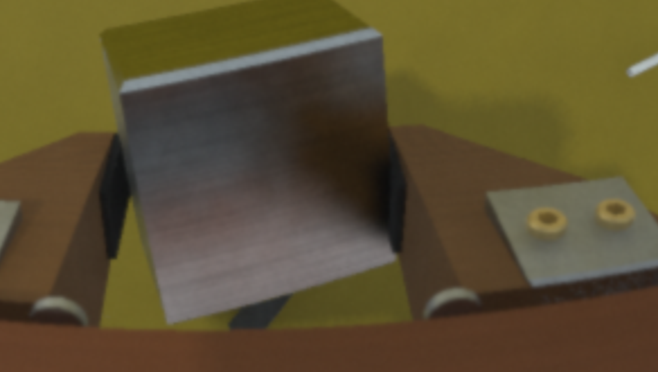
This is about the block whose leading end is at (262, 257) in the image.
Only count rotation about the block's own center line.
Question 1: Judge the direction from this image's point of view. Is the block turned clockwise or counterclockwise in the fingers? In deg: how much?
Counterclockwise, 16°

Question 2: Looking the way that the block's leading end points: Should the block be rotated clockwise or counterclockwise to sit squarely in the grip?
Clockwise
